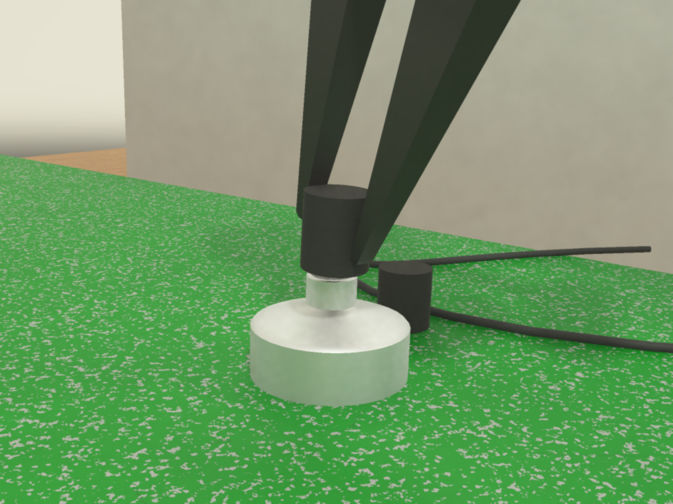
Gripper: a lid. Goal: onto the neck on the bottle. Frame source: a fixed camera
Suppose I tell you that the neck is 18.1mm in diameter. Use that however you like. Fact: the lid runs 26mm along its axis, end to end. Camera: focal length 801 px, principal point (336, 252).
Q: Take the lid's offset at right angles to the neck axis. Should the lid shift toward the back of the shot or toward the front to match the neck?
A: Toward the back
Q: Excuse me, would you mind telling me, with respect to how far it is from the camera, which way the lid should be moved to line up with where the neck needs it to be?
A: Farther from the camera
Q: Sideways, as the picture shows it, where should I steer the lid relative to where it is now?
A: Further left
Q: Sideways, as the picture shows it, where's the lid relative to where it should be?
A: Too far right
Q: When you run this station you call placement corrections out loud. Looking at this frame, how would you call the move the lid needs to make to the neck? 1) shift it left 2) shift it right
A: 1
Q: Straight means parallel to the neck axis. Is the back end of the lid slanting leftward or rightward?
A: It slants rightward.
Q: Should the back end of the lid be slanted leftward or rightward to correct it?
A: It should be slanted leftward.
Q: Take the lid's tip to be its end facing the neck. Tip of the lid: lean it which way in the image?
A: Right
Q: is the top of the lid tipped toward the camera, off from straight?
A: yes
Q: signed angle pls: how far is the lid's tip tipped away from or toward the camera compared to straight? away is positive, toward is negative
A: +2°
